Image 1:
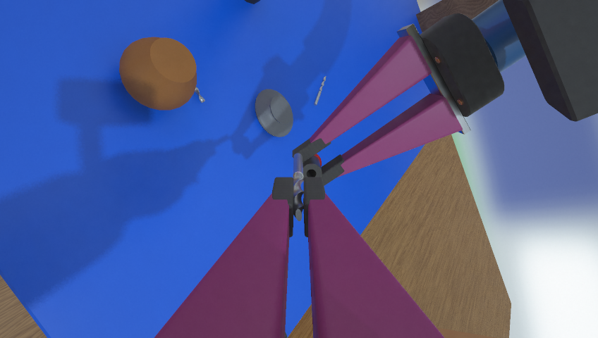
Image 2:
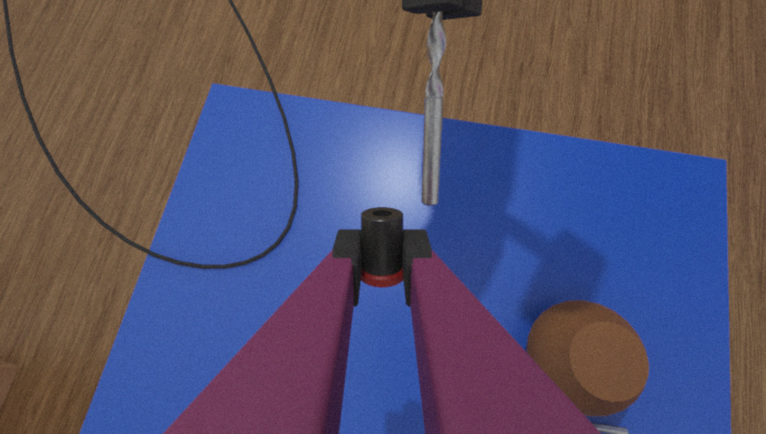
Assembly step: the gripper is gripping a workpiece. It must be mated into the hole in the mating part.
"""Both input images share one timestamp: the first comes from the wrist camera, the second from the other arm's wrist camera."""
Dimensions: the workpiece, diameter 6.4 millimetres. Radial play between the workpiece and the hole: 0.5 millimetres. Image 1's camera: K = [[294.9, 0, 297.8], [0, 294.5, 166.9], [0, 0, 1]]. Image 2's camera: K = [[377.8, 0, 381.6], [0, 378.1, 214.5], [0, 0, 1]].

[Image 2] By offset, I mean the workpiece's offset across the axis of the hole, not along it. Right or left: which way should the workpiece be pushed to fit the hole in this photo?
It should be pushed to the left.

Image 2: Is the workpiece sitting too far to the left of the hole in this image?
No
